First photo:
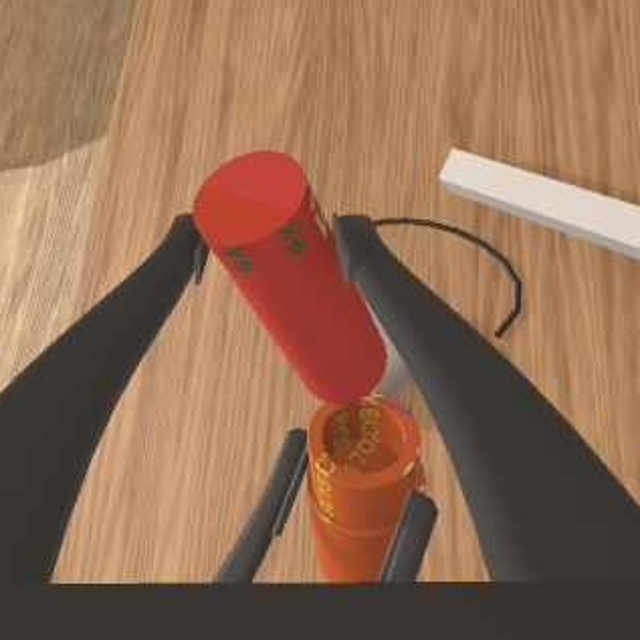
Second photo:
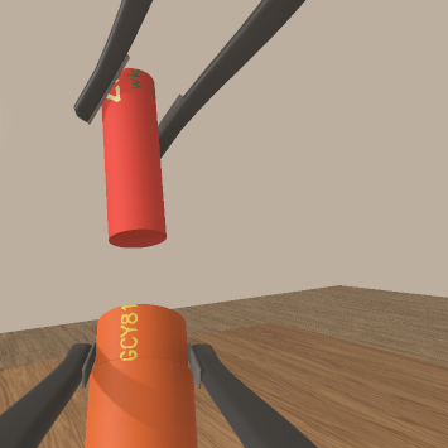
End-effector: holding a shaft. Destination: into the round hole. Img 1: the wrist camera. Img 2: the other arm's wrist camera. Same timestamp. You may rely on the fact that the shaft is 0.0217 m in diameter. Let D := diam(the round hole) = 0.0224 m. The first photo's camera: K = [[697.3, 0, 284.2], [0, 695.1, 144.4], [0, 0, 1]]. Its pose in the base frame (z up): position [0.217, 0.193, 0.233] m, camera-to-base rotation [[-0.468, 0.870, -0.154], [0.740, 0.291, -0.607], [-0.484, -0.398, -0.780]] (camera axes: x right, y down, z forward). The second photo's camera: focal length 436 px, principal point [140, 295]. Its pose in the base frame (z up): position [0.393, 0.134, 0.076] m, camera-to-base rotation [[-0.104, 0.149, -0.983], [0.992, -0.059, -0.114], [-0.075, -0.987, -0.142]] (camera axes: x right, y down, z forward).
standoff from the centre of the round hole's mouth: 33.0 mm
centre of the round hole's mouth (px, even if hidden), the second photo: [141, 324]

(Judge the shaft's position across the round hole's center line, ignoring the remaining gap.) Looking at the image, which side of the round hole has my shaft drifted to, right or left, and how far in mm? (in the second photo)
Left, 1.7 mm

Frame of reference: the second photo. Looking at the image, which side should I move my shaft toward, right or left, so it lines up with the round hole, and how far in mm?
Right, 1.7 mm
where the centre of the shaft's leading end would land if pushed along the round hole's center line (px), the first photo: [348, 445]
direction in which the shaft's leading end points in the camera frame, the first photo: [0.32, 0.67, 0.67]
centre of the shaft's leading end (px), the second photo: [137, 239]

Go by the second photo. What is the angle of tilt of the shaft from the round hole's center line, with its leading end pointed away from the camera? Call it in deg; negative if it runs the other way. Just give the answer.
+18.5

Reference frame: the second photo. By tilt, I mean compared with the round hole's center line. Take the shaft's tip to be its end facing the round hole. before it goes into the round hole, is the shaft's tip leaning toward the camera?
no
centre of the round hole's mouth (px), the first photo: [363, 435]

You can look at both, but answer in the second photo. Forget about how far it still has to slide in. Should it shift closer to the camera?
No

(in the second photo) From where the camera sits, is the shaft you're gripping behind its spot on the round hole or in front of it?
In front

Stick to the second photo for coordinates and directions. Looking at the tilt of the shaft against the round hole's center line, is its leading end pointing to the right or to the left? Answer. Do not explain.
right

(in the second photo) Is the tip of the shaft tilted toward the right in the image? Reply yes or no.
yes
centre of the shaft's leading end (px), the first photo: [342, 360]
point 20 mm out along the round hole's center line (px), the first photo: [360, 385]
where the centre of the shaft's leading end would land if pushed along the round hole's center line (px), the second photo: [136, 318]
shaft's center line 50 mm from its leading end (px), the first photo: [274, 240]

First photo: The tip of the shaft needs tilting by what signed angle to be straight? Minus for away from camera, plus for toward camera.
+13.7°

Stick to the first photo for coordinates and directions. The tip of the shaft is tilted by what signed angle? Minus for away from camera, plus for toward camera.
-13.7°
